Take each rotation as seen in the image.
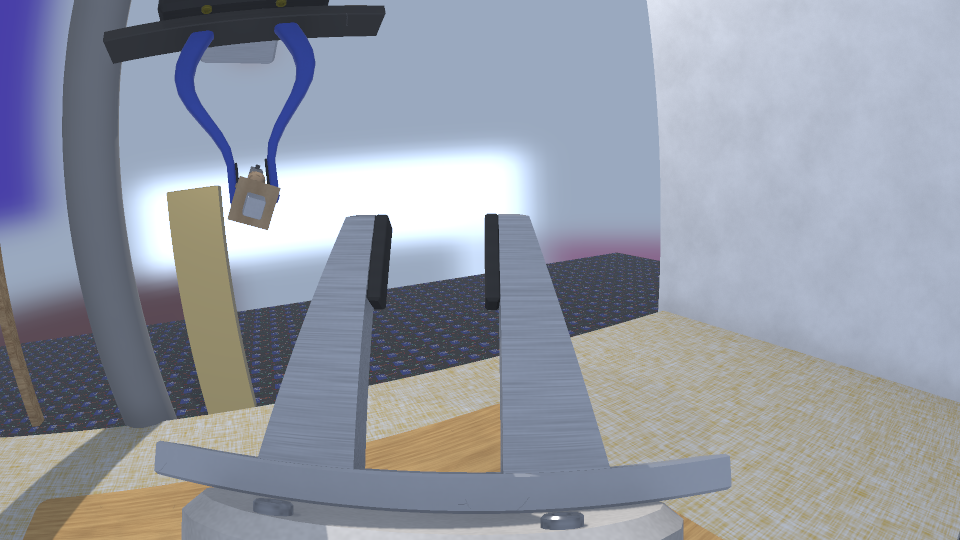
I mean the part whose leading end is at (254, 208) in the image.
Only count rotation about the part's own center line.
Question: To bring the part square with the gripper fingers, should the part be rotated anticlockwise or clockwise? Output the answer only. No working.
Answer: Anticlockwise
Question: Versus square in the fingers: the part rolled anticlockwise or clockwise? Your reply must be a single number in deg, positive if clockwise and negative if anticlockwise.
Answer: 24
